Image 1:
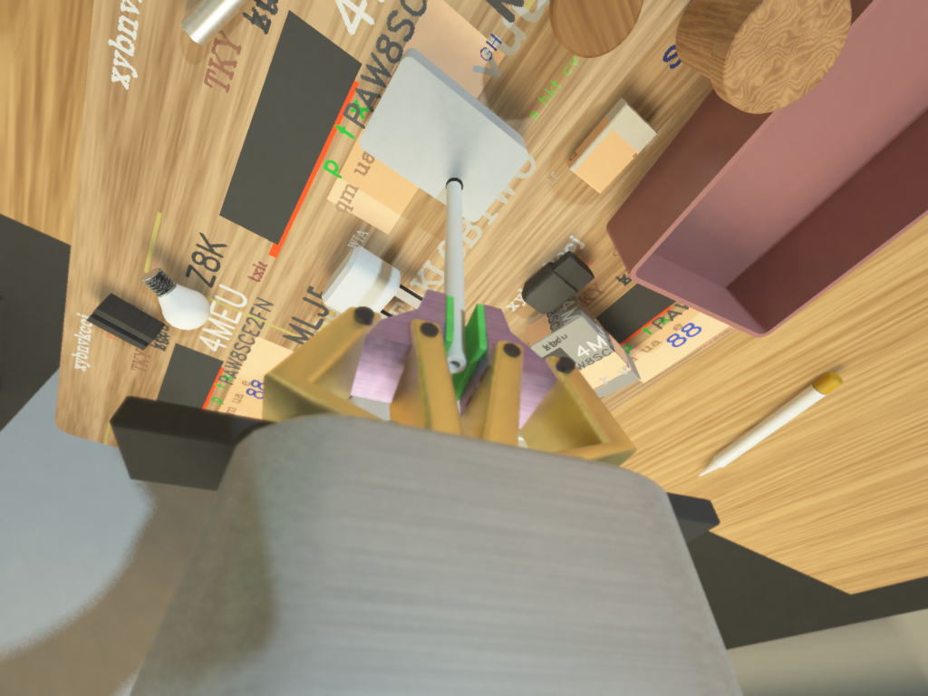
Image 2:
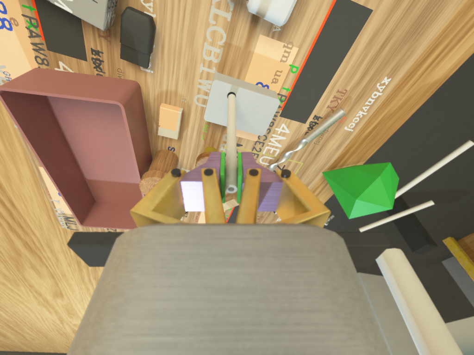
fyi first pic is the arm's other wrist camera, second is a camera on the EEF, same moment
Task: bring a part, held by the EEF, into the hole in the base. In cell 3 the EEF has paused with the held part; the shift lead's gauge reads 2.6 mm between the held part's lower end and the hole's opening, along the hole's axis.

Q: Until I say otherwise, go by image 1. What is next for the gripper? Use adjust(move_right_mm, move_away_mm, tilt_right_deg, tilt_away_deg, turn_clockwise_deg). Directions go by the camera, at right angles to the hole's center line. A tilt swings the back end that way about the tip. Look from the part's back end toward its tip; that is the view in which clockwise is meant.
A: adjust(0.2, 0.2, 0, 0, 0)
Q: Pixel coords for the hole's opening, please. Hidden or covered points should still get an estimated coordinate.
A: (454, 186)
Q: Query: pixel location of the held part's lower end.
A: (454, 188)
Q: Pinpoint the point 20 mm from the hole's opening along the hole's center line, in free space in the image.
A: (454, 206)
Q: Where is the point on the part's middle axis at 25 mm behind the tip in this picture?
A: (454, 214)
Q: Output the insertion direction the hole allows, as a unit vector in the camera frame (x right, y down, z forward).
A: [-0.01, -0.69, 0.73]
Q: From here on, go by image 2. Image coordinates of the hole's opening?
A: (231, 96)
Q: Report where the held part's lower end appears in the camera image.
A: (231, 97)
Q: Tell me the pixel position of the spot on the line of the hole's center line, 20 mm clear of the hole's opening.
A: (231, 106)
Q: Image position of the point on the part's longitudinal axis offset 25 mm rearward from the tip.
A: (231, 111)
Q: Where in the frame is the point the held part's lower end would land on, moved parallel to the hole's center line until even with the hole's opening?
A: (231, 96)
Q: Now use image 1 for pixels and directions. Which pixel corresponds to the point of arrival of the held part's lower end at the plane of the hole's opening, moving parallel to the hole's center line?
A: (454, 185)
